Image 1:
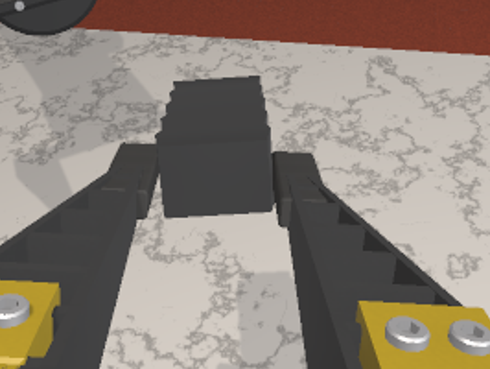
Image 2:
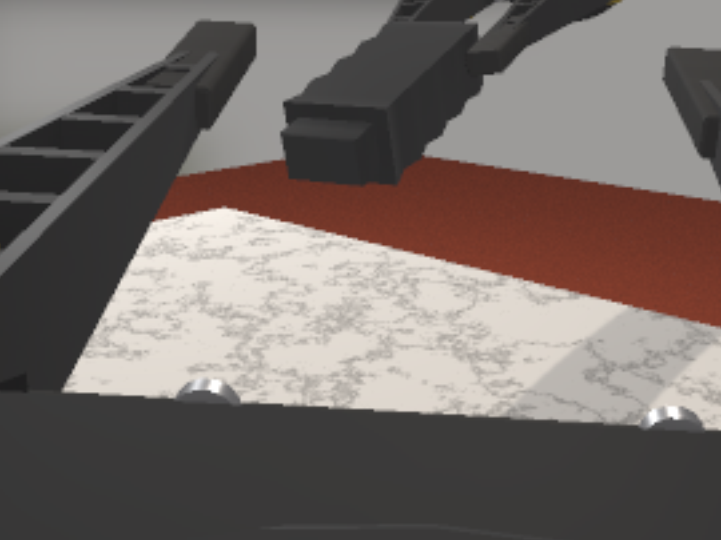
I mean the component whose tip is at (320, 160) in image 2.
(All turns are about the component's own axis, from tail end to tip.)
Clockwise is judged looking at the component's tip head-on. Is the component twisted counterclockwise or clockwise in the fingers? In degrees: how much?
7.4° clockwise

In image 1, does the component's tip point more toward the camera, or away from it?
Away

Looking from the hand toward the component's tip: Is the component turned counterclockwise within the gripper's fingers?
Yes

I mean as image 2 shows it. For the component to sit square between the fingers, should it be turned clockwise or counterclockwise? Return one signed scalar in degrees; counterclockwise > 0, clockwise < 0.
+7.4

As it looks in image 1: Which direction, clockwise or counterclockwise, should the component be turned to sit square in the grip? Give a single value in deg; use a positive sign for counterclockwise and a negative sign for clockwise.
-7.4
